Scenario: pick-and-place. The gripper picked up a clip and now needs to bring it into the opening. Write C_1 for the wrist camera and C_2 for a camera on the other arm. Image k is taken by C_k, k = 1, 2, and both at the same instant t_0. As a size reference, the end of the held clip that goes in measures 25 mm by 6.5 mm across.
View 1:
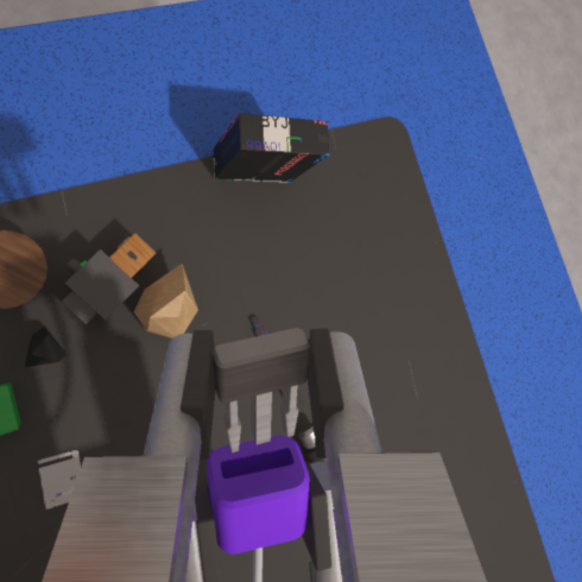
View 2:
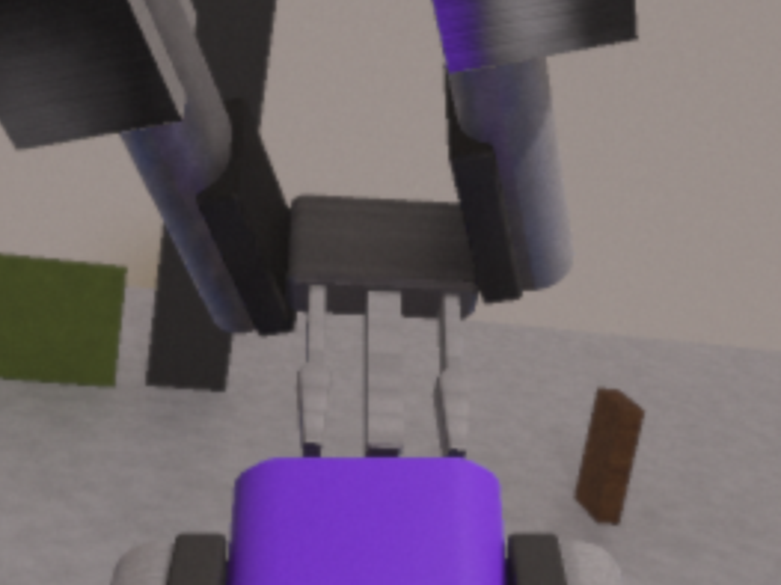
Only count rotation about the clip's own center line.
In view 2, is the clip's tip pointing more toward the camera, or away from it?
Toward

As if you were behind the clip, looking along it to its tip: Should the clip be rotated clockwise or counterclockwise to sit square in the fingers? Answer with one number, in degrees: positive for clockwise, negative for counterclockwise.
+17.5
